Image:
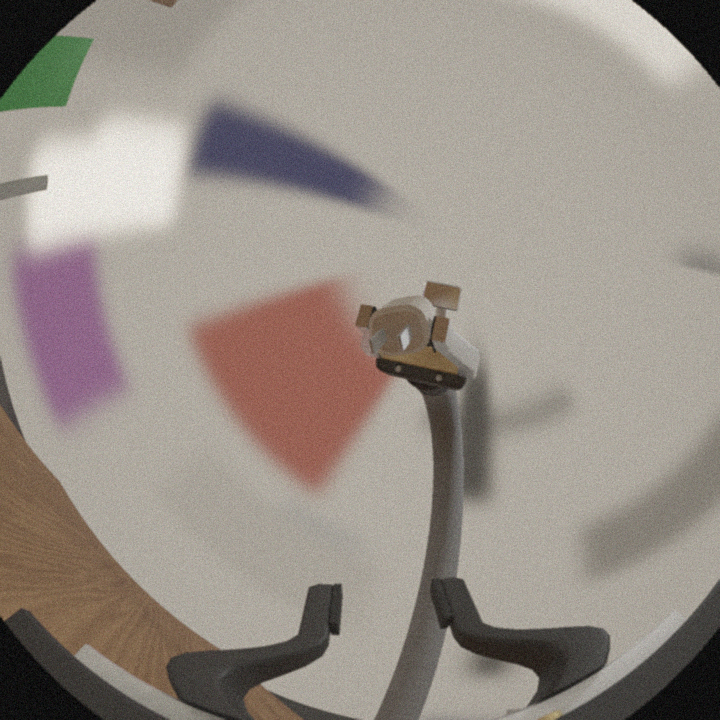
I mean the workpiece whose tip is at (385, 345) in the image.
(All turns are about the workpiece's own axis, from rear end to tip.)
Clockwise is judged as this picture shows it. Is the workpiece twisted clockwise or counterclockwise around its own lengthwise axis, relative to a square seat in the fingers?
counterclockwise

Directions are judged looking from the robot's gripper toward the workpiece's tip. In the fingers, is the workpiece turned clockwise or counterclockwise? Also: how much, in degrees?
18° clockwise

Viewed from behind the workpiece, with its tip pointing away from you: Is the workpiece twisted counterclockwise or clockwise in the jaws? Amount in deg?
18° clockwise

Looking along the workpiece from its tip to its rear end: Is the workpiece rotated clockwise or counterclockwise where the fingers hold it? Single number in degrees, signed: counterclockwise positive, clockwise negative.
18
